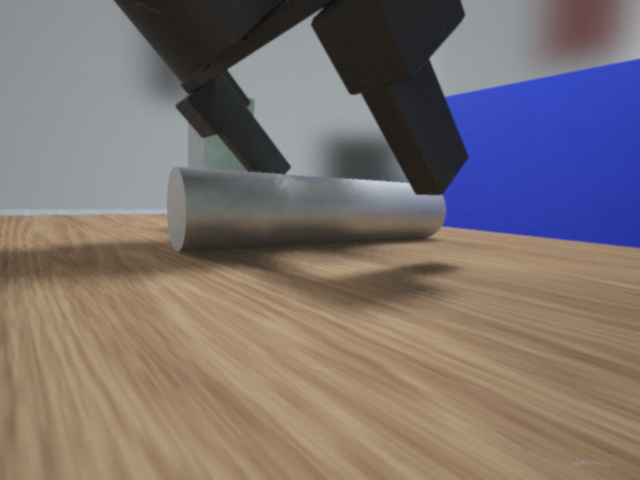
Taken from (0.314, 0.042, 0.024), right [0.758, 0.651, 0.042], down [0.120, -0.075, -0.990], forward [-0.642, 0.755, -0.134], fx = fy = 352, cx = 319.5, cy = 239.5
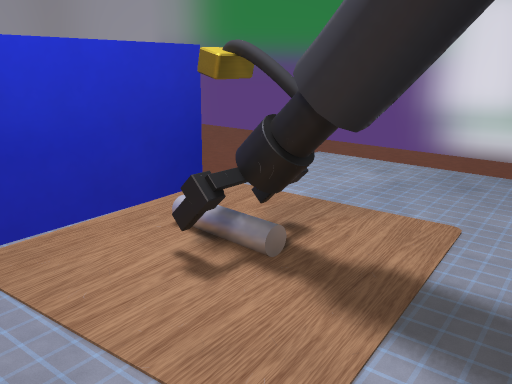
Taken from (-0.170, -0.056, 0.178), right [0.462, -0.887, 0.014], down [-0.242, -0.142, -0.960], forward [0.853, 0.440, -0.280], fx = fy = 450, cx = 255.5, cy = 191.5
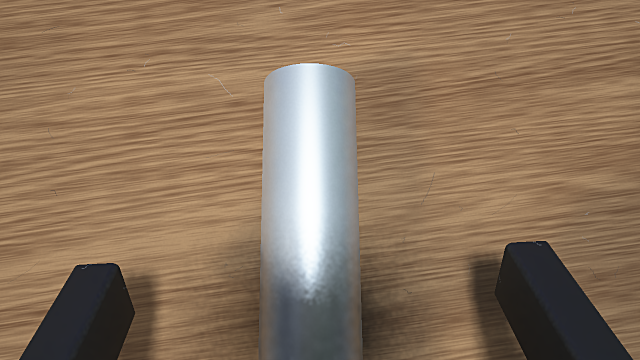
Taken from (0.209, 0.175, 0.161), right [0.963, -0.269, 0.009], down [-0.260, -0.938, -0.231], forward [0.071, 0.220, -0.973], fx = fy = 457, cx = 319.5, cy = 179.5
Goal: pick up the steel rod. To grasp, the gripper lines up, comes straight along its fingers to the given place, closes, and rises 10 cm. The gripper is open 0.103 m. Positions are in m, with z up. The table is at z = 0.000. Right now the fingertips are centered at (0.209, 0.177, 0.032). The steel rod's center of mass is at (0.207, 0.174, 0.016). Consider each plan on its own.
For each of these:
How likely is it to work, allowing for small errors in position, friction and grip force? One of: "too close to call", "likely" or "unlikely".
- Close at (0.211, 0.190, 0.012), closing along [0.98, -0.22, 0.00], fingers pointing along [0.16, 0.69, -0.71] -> likely
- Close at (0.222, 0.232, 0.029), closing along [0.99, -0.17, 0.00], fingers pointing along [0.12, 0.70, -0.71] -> unlikely
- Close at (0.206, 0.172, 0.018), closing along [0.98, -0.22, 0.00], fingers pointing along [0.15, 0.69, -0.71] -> likely
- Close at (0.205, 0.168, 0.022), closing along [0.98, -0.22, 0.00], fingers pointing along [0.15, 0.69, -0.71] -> too close to call
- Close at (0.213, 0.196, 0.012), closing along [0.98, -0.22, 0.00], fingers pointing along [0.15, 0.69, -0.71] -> likely
